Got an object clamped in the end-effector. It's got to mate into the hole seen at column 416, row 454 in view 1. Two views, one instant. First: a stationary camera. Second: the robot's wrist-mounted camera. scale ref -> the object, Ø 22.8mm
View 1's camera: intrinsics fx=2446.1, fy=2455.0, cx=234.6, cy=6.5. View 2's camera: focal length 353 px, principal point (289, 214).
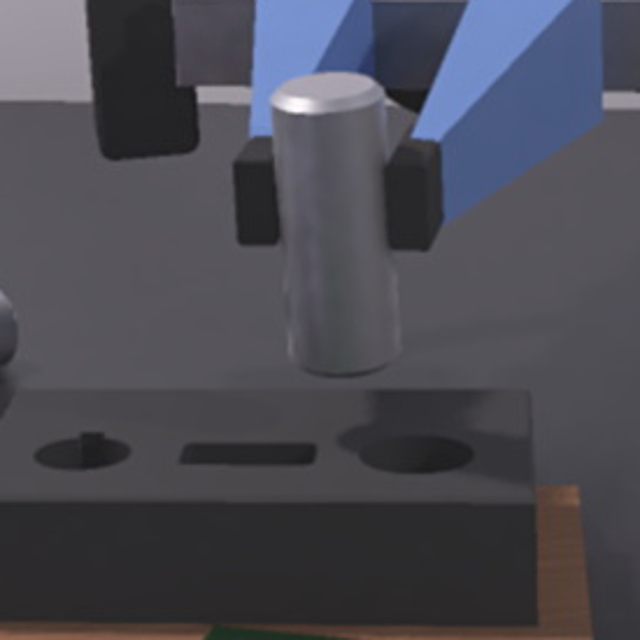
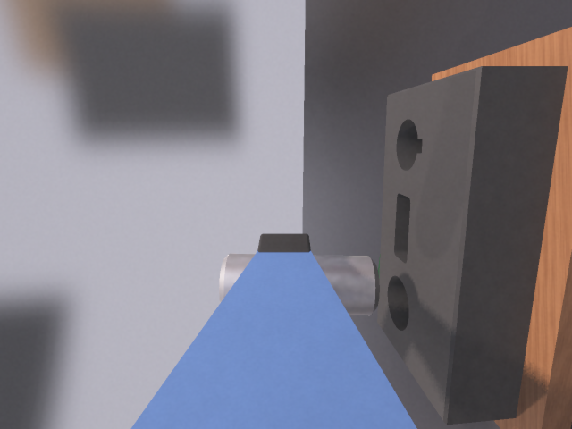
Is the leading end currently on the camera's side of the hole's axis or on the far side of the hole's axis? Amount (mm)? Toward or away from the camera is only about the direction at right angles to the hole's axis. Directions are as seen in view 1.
Far side, 13.0 mm
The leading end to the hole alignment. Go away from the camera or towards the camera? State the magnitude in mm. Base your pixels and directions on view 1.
Towards, 13.0 mm
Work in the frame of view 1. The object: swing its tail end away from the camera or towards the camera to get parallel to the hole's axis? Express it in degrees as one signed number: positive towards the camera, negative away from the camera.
-5.4
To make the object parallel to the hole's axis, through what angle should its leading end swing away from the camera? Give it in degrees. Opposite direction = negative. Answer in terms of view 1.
-5.4
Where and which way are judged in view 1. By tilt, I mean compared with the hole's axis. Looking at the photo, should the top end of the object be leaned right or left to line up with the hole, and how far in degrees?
Right, 2.2°
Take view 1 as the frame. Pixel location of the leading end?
(345, 360)
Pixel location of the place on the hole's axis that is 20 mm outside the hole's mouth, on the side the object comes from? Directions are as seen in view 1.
(414, 357)
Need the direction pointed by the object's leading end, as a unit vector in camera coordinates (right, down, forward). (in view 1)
[0.08, 0.97, 0.25]
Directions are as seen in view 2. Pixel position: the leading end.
(373, 285)
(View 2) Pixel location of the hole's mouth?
(397, 302)
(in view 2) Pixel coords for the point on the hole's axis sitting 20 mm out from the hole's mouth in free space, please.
(352, 305)
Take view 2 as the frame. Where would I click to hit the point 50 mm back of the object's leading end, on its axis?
(244, 283)
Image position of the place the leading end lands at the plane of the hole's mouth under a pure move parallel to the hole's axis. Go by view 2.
(411, 283)
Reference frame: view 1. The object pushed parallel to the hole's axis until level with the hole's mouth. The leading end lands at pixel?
(347, 433)
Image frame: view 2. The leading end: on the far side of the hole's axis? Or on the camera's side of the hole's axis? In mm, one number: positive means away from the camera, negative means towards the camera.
-17.4
